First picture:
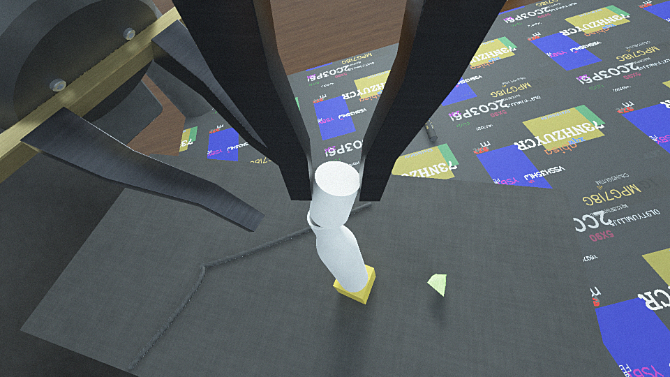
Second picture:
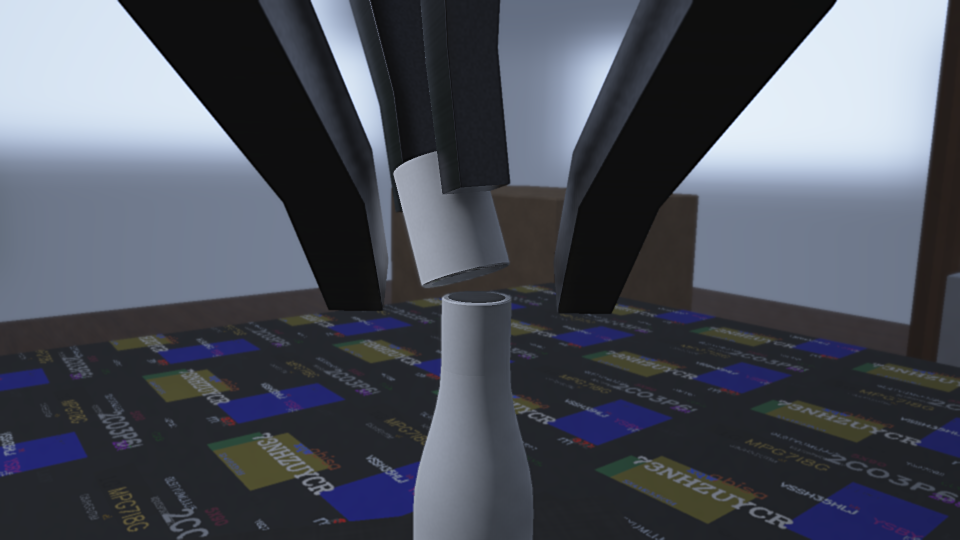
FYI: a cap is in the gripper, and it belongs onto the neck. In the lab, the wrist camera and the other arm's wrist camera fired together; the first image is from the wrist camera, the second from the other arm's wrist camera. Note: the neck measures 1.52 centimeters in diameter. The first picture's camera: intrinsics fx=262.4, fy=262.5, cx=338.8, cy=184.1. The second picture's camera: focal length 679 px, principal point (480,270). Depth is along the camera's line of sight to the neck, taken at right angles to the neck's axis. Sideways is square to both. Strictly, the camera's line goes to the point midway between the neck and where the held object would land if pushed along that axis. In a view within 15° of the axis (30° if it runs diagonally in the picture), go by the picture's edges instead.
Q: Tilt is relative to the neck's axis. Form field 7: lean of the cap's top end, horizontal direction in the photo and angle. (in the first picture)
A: Right, 21°
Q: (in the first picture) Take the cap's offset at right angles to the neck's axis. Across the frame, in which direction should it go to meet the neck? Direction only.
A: left
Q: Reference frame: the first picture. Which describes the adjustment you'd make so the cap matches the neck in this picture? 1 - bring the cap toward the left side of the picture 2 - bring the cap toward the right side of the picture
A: 1
